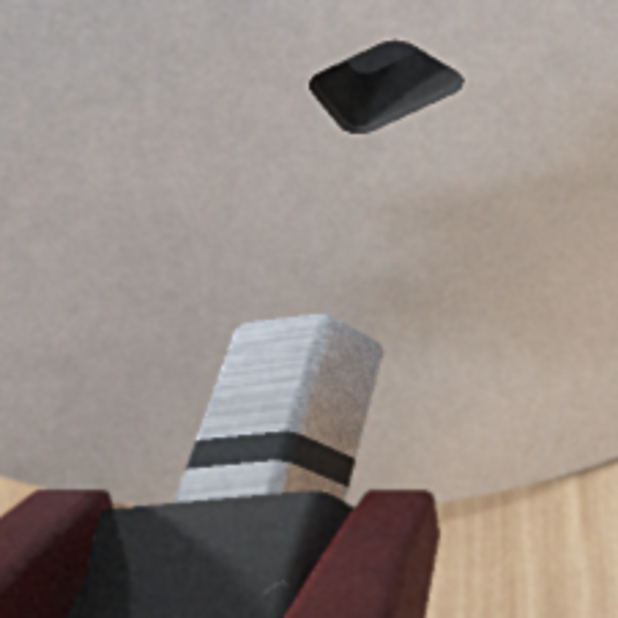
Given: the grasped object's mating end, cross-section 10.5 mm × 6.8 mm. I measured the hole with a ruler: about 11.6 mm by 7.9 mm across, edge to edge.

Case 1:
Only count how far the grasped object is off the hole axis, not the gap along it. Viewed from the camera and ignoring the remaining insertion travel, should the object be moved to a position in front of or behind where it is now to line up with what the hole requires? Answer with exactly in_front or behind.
in_front
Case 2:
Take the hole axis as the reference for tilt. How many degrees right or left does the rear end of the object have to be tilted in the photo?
10° right.
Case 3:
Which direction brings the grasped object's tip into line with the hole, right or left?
right
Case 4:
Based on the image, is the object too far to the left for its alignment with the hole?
Yes
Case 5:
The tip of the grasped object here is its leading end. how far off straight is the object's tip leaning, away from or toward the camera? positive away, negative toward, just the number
-8°
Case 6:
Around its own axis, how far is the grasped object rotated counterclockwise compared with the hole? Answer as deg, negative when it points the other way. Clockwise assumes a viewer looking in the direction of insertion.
-9
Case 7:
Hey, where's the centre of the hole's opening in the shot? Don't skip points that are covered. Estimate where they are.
(382, 86)
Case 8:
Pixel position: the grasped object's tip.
(305, 336)
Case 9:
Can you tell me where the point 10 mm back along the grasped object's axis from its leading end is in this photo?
(262, 473)
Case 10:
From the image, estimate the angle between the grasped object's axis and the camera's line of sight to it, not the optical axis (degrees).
68
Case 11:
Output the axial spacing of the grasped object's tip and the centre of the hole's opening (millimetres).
21.4
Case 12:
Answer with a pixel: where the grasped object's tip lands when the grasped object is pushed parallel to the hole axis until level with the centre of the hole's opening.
(333, 122)
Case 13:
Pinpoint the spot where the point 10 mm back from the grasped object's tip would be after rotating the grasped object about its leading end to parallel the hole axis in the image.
(288, 466)
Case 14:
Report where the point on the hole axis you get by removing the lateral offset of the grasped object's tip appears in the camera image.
(362, 298)
